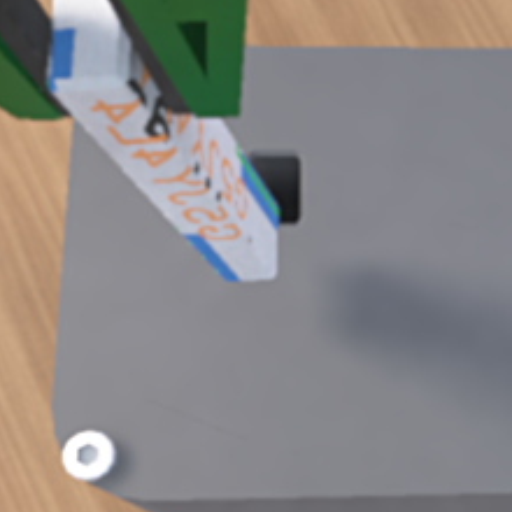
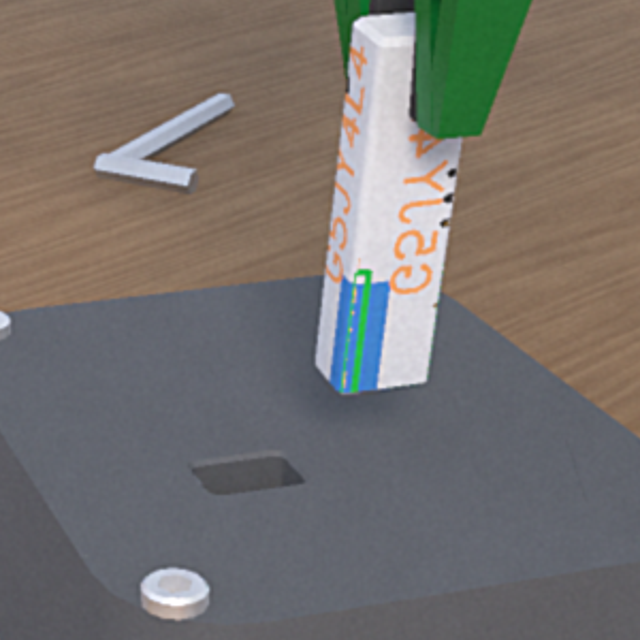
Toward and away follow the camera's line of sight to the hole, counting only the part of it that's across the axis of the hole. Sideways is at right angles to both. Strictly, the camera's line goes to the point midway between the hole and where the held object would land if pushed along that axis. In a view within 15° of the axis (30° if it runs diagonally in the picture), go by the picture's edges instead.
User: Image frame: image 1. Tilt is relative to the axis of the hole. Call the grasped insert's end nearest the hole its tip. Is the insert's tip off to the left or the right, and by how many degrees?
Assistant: The right, 6.9°
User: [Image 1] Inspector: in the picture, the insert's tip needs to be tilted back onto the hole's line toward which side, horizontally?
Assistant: Left
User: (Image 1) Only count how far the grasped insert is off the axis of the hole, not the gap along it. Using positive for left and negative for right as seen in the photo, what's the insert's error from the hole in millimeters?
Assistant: +5.3 mm
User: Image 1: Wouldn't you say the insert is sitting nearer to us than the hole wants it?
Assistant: Yes
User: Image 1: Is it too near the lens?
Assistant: Yes
